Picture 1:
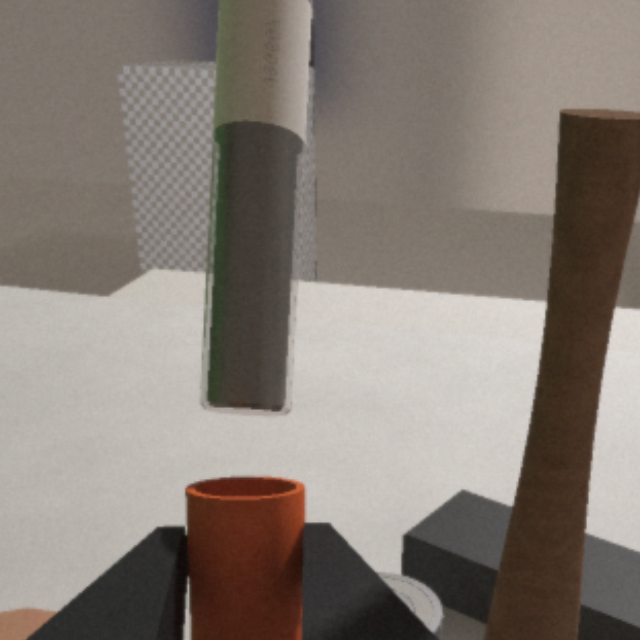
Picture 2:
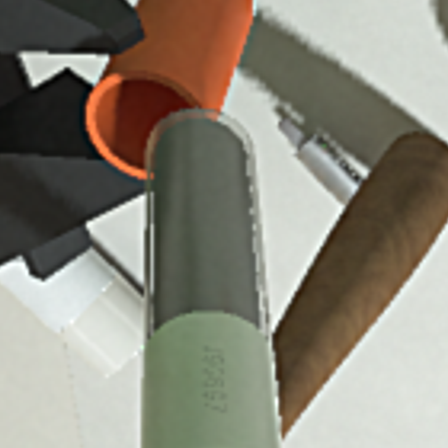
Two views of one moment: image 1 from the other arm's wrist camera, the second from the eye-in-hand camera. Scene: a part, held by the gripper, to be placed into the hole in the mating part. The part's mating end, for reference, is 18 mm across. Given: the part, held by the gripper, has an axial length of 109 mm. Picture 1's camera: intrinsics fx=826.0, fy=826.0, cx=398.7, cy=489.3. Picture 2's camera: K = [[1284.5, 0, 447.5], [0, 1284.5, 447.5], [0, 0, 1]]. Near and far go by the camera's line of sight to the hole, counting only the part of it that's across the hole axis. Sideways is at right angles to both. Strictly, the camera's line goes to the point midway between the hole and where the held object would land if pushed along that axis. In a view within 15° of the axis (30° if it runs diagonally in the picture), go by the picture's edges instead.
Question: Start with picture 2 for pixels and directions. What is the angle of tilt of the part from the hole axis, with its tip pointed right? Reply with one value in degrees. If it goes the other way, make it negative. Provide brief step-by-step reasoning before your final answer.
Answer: Tip at (201, 152)
50 mm back along its center line: (207, 343)
If it were straight, that would be at (135, 341)
The difference has a component of 68.1 px right
At about 7.24 px/mm, that's 68.1 / 7.24 = 9.4 mm
Its rear end leans asin(9.4 / 50) = 11° that way, so its tip points left
Answer: -11
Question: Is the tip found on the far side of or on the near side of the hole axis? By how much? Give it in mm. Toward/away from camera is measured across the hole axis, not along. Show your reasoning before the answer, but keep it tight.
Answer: Picture 2: tip at (201, 152), hole at (148, 127)
Picture 1: tip at (245, 412), hole at (246, 486)
Let g be the gap along the axis, d the offset away from picture 2's camera, and s the offset to the right in picture 2
s ≈ 9.7 mm
In picture 2 it looks 0.2 mm out along the axis: 0.56 g + 0.83 d - 0.03 s = 0.2
In picture 1 it looks 14.9 mm out along the axis: 0.98 g - 0.13 d + 0.15 s = 14.9
Solving: g = 12.7 mm, d = -8.0 mm
Answer: near side, 8.0 mm
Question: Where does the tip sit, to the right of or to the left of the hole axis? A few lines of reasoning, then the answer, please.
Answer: Tip at (201, 152), hole at (148, 127)
Gap along the axis ≈ 12.7 mm
Pushed straight in, it lands at (214, 114)
Its miss has a component of 57.1 px right
Scale that way ≈ 5.88 px/mm
Offset = 57.1 / 5.88 = 9.7 mm
Answer: right
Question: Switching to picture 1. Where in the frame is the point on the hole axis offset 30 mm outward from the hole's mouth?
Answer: (242, 323)
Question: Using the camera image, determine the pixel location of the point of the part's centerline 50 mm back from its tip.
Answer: (258, 161)
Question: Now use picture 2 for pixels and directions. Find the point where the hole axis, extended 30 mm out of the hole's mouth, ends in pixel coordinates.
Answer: (108, 223)
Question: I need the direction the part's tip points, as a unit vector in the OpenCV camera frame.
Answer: [-0.15, -0.70, 0.69]
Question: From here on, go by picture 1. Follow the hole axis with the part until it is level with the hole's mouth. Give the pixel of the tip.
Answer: (247, 474)
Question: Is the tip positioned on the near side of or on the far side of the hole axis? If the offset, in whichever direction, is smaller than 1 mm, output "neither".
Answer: far side
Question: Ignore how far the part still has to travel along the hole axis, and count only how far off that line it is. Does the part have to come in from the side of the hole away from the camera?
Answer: Yes
